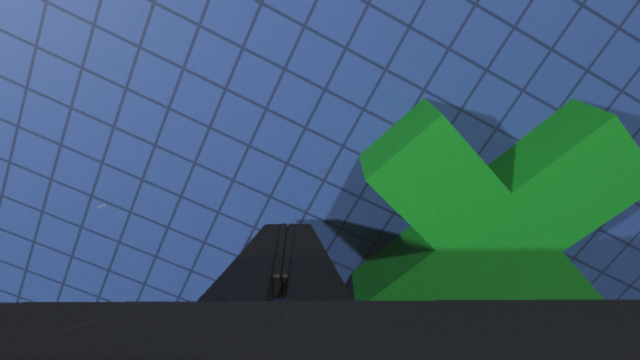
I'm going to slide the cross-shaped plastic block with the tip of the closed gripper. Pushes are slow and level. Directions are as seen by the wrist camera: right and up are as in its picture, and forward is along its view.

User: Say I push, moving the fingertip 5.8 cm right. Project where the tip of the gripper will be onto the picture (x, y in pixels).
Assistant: (476, 233)

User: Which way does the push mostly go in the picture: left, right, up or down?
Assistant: right

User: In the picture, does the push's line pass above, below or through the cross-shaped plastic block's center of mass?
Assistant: Through it

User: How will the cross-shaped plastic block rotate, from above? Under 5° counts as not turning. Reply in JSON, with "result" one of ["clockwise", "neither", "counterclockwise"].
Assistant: {"result": "neither"}
